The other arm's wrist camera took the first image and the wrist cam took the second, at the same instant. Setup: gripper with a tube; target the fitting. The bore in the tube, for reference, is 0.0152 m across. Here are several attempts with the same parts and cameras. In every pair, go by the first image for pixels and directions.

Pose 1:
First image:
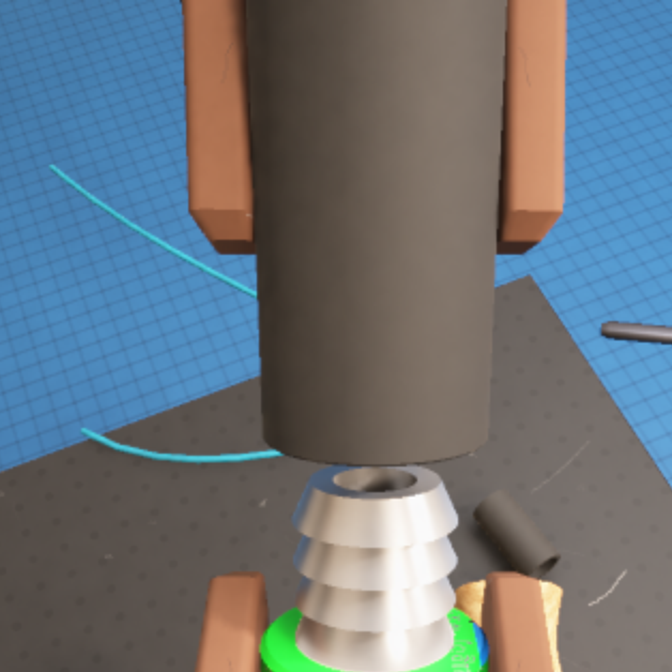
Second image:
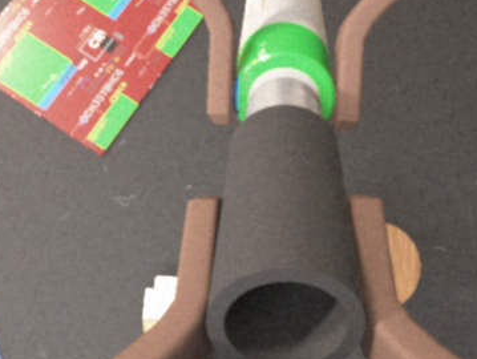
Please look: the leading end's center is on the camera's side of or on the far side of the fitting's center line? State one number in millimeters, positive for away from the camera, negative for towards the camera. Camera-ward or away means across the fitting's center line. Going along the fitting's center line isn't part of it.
0
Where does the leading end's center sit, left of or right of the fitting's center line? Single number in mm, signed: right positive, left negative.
0
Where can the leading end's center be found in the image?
(375, 436)
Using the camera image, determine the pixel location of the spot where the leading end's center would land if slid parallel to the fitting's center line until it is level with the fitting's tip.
(375, 479)

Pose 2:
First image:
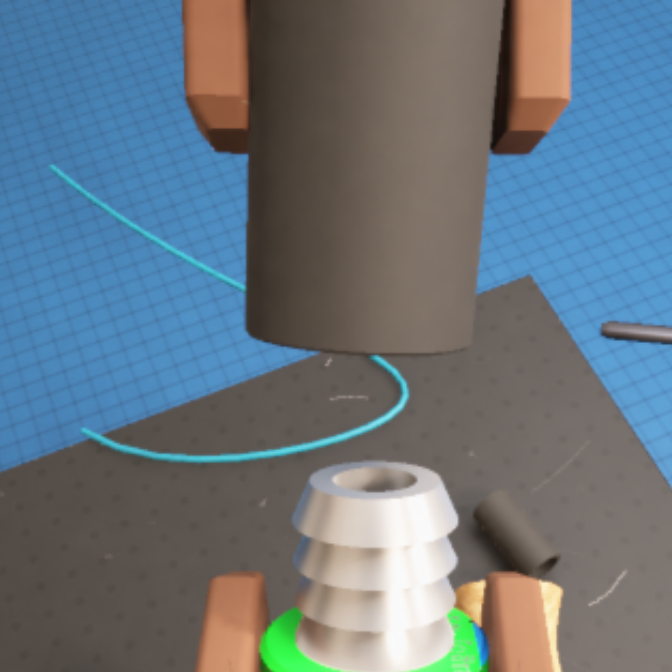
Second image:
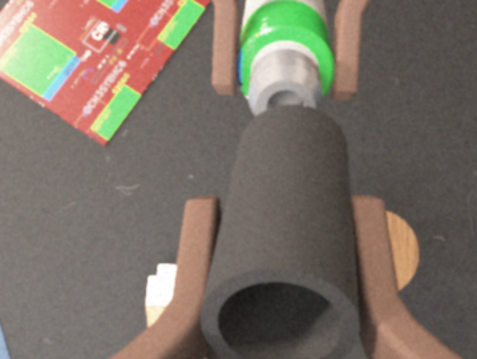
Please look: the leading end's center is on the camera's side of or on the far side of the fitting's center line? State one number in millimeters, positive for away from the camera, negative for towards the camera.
2
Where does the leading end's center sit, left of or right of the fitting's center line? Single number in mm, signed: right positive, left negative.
-1
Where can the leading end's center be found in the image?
(358, 337)
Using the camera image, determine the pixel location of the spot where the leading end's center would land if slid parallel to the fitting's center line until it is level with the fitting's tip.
(358, 471)

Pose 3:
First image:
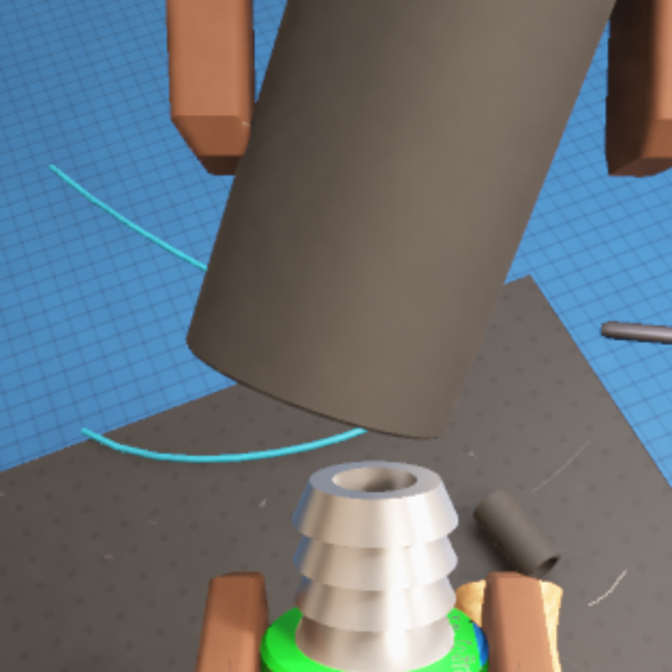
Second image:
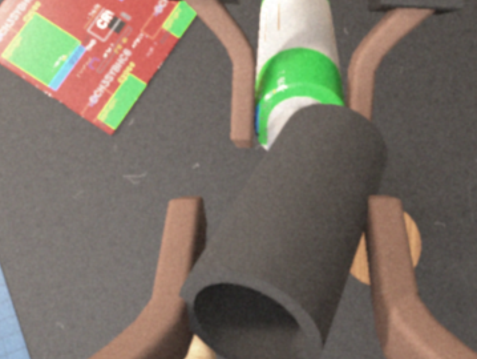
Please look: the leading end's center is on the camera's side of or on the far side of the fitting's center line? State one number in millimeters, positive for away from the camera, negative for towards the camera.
-13
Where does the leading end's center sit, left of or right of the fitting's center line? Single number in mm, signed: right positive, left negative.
-5
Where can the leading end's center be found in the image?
(317, 386)
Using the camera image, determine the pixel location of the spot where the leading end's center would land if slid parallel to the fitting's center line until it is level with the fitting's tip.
(319, 527)
